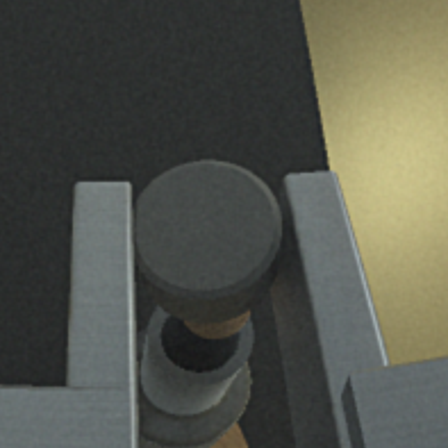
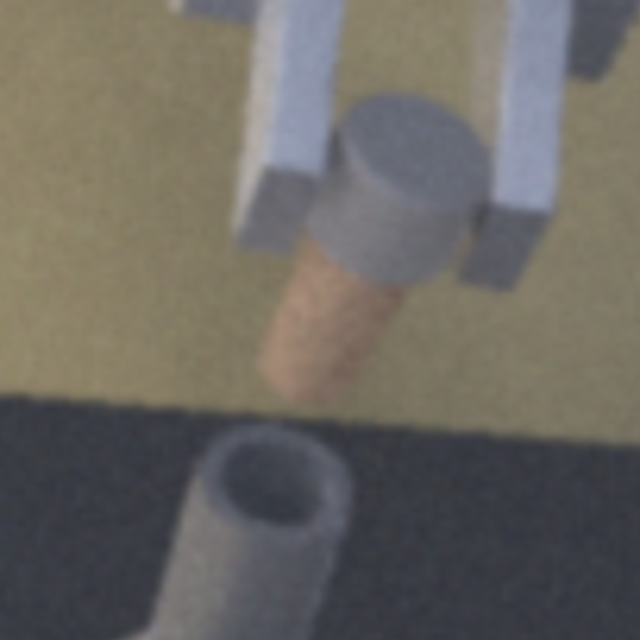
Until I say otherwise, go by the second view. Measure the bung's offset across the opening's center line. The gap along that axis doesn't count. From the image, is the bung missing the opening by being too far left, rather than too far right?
Yes

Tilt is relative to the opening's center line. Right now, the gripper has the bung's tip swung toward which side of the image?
Left
